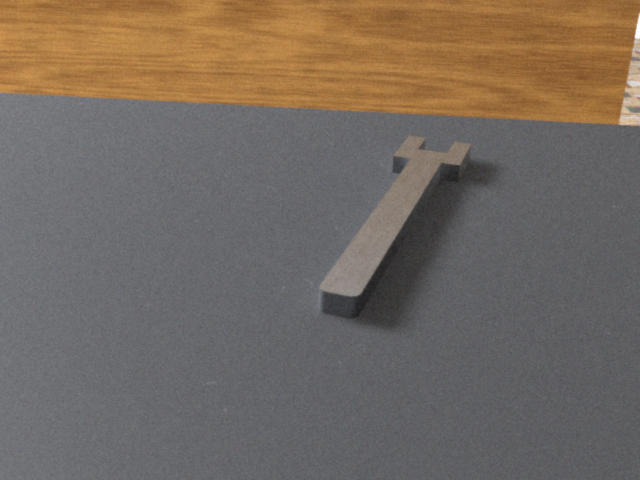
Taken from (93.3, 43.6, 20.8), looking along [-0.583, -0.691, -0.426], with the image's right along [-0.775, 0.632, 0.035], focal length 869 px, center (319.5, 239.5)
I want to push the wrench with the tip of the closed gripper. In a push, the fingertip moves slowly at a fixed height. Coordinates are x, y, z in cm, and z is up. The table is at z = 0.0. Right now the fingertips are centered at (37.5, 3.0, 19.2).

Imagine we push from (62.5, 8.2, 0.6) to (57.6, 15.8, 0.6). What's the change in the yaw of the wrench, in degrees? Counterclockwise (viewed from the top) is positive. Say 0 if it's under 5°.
34

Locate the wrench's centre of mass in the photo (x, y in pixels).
(403, 203)
